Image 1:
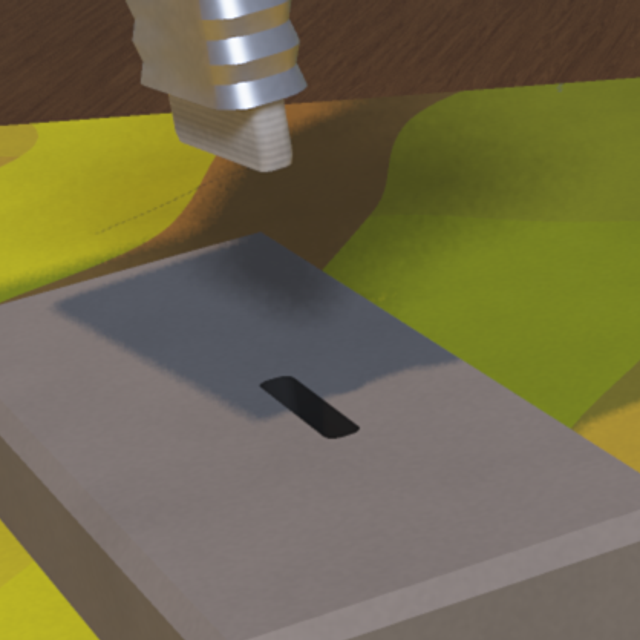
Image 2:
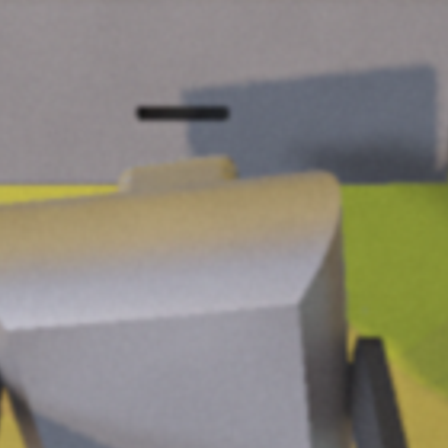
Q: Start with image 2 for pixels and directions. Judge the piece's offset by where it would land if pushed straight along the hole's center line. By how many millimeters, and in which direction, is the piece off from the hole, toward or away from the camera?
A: 2.8 mm toward the camera
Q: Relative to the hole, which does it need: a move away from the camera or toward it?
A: away
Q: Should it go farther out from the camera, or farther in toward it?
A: Farther out from the camera, 2.8 mm.
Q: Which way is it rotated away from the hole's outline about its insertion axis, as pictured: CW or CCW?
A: CCW
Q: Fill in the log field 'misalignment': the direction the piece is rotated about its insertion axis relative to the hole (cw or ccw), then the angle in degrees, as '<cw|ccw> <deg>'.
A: ccw 7
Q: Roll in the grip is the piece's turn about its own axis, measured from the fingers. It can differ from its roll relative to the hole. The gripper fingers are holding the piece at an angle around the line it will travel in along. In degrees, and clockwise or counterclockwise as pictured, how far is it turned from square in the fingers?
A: 7 degrees, counterclockwise
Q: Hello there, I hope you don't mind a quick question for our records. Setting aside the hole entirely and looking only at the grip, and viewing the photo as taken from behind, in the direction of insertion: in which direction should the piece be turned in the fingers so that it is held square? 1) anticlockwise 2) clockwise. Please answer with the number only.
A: 2
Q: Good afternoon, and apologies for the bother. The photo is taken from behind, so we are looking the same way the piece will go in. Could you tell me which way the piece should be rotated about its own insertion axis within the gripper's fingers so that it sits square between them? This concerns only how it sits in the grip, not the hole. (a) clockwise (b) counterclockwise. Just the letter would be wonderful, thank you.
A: a
